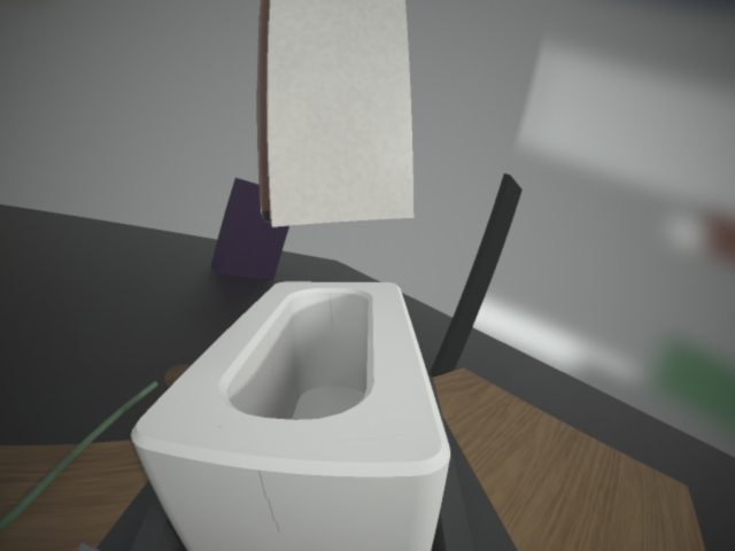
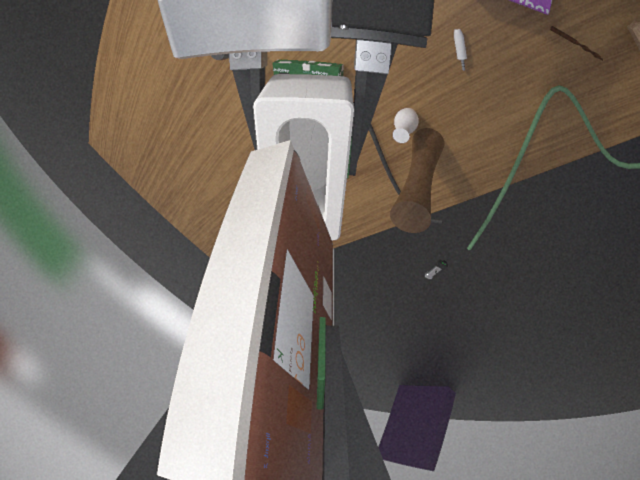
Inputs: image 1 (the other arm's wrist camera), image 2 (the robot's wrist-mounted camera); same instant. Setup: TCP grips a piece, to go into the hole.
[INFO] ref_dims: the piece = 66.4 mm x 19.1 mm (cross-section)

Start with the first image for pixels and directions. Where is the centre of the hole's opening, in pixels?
(316, 327)
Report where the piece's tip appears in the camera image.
(306, 209)
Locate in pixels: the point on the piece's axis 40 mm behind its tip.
(303, 30)
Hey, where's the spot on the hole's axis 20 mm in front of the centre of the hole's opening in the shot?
(313, 244)
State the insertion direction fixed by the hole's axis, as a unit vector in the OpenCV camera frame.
[0.00, 0.97, 0.23]
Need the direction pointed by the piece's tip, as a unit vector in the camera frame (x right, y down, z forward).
[0.03, 0.97, 0.26]
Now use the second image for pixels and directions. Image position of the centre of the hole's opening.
(303, 181)
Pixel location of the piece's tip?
(297, 207)
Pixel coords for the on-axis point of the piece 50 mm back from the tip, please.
(286, 302)
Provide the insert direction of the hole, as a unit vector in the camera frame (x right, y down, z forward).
[0.06, -0.75, 0.66]
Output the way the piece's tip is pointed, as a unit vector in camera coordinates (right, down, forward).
[0.03, -0.73, 0.69]
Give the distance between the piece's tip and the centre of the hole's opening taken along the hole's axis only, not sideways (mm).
28 mm
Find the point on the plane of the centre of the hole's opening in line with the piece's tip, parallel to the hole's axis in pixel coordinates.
(303, 172)
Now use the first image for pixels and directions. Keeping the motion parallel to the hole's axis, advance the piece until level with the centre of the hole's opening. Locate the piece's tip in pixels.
(311, 336)
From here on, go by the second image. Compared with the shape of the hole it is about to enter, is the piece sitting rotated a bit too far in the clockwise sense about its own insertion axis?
No
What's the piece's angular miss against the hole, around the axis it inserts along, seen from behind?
18 degrees counterclockwise
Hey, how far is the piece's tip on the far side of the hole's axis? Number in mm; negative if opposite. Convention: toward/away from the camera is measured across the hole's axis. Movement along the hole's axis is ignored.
-6
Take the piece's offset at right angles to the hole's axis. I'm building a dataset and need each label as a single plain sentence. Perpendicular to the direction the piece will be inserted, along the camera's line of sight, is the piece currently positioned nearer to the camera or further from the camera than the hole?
It is positioned nearer to the camera.
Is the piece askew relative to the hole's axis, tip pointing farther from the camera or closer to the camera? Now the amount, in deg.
farther, 2 degrees
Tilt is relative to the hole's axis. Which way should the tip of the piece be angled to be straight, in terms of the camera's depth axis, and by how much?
Toward the camera, 2°
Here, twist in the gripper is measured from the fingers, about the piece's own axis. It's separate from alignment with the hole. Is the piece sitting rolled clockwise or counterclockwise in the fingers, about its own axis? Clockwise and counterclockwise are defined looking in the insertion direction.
counterclockwise
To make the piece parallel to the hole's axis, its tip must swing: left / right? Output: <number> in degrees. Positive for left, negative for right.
-1
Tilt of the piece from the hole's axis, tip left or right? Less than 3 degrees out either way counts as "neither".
neither
